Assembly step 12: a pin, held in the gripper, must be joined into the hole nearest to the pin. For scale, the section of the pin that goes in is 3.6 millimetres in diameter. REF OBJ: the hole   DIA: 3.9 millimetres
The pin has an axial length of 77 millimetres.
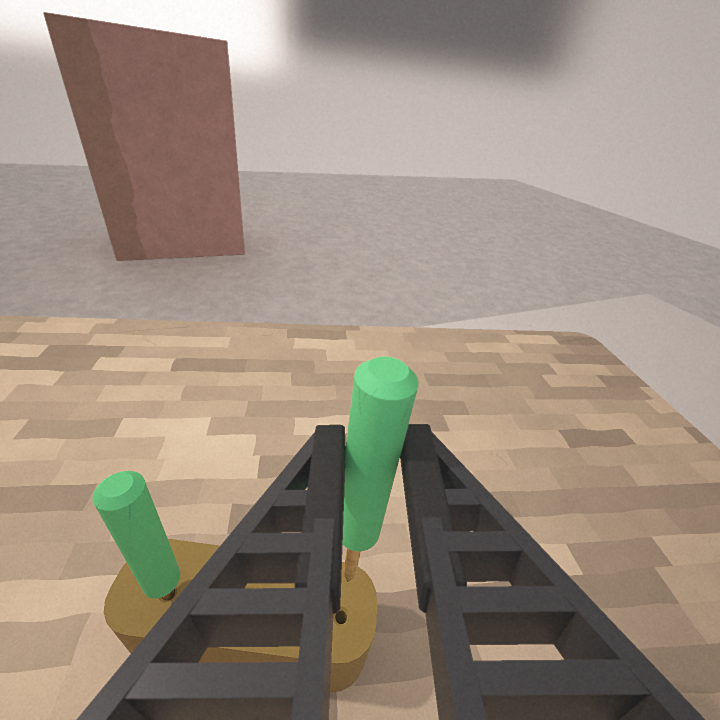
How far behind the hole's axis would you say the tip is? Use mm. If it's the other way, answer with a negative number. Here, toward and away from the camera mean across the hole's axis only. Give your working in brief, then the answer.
Tip at x=348, y=581, hole at x=341, y=616
Gap along the axis ≈ 25.6 mm
Pushed straight in, it lands at x=341, y=616
Its miss has a component of 0.0 px toward the viewer
Scale that way ≈ 3.51 px/mm
Offset = 0.0 / 3.51 = 0.0 mm
Final answer: 0.0
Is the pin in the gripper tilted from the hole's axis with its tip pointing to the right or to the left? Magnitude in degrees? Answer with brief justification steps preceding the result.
Tip at x=348, y=581
50 mm back along its center line: x=368, y=472
If it were straight, that would be at x=368, y=472
The difference has a component of 0.1 px to the left
At about 4.88 px/mm, that's 0.1 / 4.88 = 0.0 mm
Its tail end leans asin(0.0 / 50) = 0° that way
Final answer: 0 degrees
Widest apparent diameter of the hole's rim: 14 px
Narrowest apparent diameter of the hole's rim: 12 px
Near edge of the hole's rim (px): x=340, y=623
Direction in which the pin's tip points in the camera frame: [-0.10, 0.80, 0.59]
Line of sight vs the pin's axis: 23 degrees
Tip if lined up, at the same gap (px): x=348, y=581
